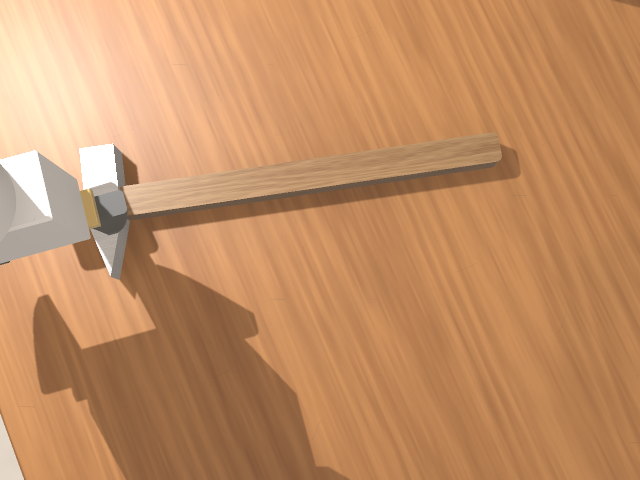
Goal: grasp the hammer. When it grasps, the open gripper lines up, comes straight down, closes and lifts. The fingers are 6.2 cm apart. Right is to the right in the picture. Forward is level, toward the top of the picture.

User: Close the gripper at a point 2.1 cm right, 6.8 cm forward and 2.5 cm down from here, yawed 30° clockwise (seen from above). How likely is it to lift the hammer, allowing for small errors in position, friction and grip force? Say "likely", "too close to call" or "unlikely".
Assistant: unlikely
